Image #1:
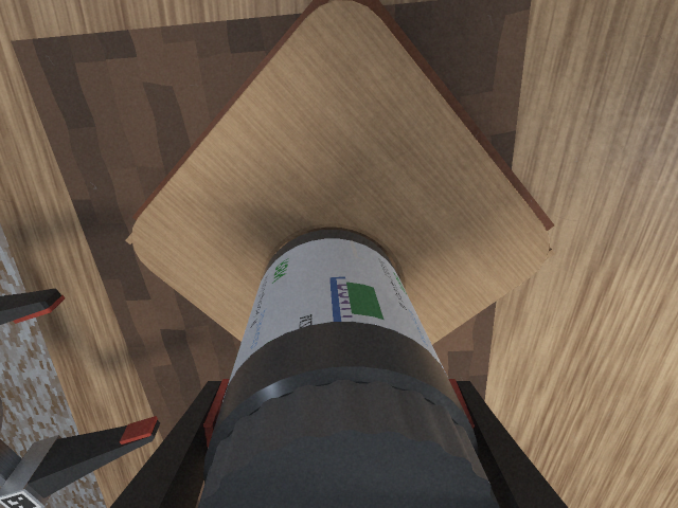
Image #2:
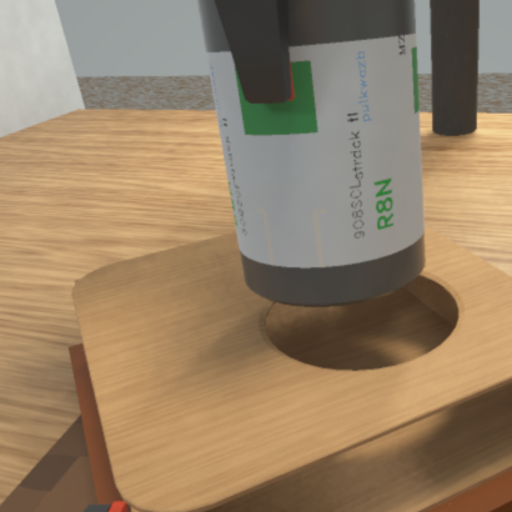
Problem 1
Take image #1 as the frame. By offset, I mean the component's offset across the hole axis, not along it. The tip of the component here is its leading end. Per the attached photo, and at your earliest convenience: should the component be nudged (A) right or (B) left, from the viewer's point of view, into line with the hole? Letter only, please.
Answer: A

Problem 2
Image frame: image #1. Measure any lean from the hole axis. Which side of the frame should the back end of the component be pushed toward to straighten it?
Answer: Left

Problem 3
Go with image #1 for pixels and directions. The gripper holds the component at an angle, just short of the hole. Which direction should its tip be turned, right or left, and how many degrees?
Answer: Right, 5 degrees

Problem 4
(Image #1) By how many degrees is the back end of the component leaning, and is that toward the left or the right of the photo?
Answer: 5°, toward the right.

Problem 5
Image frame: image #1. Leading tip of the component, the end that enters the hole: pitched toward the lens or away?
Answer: Away

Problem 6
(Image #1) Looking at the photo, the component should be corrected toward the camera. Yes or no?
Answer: No

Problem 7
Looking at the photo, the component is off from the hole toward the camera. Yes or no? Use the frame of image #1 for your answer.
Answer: Yes
